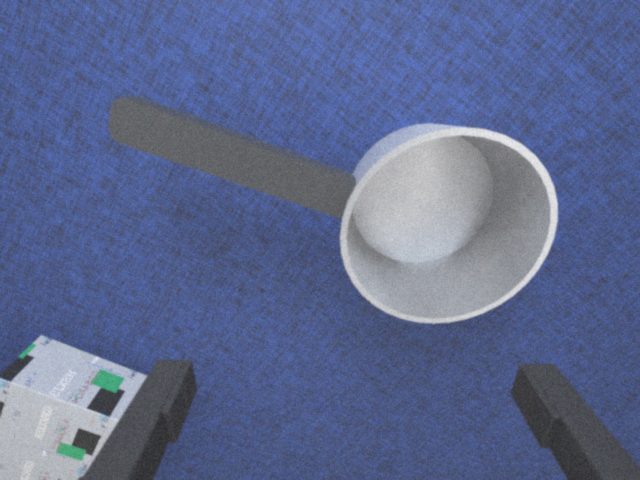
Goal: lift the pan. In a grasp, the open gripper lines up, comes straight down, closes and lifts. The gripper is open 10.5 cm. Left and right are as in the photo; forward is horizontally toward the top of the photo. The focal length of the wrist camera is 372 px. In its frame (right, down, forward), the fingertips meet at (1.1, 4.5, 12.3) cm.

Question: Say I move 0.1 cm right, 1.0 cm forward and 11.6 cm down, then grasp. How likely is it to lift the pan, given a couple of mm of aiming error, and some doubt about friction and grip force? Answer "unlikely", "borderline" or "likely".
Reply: likely

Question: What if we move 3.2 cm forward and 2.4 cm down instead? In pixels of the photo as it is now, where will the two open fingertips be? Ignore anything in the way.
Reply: (204, 255) and (502, 258)

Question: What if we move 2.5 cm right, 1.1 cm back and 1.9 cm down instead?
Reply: (279, 358) and (550, 361)

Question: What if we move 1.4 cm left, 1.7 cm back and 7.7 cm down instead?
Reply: (219, 289) and (415, 291)

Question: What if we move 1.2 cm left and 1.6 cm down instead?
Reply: (176, 341) and (461, 344)

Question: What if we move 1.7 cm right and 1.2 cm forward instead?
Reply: (243, 347) and (577, 350)

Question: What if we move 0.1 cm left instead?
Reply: (193, 374) and (512, 378)

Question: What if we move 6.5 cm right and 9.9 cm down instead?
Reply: (363, 244) and (549, 245)

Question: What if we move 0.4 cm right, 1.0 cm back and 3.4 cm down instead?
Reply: (233, 331) and (481, 334)
